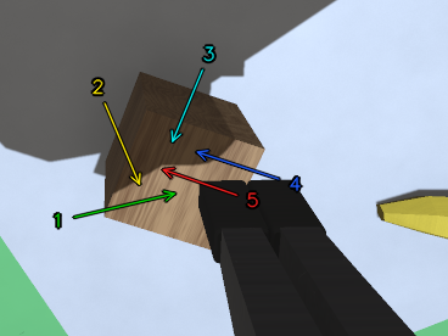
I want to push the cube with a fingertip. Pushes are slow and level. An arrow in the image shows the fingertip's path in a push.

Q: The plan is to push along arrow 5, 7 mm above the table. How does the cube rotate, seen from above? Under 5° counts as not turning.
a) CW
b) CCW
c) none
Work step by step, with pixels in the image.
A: The push goes from (237, 195) to (163, 169).
In the image, it goes mostly left.
The center of mass is at (175, 155). Projected to the push's height, it's at (171, 138).
The push's line passes below the center of mass.
Pushing left, below the center of mass, turns it clockwise.
Answer: a
